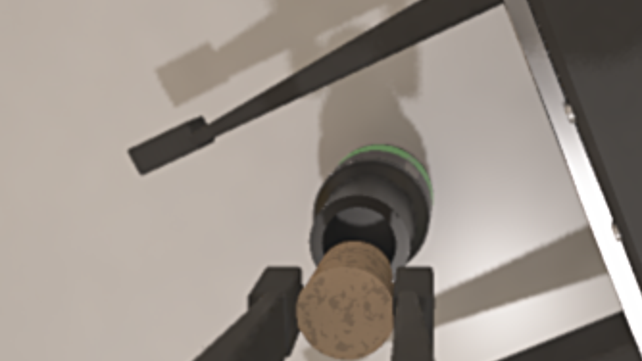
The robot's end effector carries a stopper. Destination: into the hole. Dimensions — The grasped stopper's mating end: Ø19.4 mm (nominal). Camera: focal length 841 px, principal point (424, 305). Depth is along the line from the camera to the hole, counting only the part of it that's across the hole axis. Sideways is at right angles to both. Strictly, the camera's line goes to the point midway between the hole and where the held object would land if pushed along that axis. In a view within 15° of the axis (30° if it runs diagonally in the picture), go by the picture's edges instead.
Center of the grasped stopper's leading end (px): (355, 278)
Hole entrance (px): (359, 244)
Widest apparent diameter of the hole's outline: 76 px
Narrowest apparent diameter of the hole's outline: 72 px
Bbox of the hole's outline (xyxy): [321, 207, 396, 280]
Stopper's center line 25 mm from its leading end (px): (346, 313)
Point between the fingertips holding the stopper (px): (350, 295)
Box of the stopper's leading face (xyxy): [317, 242, 392, 313]
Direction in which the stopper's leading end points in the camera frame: [0.00, -0.32, 0.95]
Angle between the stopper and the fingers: 0°
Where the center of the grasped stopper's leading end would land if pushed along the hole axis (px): (366, 250)
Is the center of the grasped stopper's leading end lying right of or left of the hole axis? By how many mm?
Right, 2 mm
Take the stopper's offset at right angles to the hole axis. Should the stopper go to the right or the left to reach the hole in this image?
The left
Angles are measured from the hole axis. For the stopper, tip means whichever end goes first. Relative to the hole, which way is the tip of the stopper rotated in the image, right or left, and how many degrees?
Left, 2 degrees
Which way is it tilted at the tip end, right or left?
left
